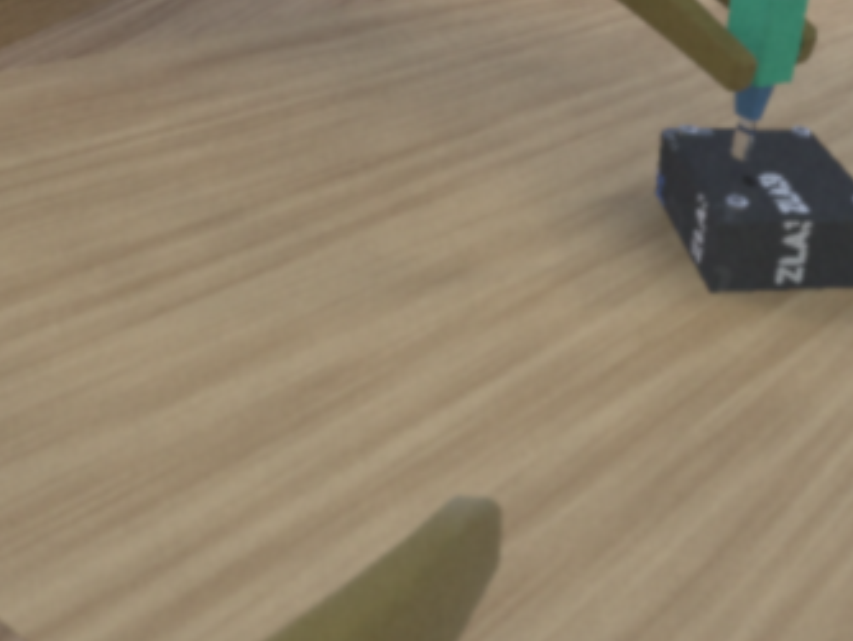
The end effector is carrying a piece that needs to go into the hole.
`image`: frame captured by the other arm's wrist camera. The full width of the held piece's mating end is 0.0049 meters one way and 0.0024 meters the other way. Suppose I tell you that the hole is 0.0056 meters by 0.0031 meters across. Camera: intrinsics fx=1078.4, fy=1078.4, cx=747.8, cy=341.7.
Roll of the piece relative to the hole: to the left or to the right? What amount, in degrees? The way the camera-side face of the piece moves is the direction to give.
Hard to tell from this view: somewhere between 20° left and 35° right. I'd look again from closer, or from another side.
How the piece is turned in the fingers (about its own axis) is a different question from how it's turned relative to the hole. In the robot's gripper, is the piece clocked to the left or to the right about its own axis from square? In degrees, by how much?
Can't tell exactly from this view: probably between 21° left and 34° right. I'd look again from closer, or from another side.
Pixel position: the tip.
(740, 156)
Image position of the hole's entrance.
(748, 180)
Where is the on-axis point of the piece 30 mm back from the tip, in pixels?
(764, 26)
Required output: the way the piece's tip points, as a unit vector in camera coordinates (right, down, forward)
[-0.18, 0.85, 0.50]
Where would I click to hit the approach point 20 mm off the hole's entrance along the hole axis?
(760, 97)
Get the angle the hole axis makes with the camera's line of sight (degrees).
67°
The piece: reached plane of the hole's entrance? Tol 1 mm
no
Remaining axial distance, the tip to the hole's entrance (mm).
5.3 mm
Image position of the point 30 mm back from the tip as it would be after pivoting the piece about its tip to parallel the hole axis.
(757, 26)
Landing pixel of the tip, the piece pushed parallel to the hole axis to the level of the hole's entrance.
(737, 178)
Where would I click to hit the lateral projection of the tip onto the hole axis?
(751, 159)
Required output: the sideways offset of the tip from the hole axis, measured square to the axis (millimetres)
2.6 mm
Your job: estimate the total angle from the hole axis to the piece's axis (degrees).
3°
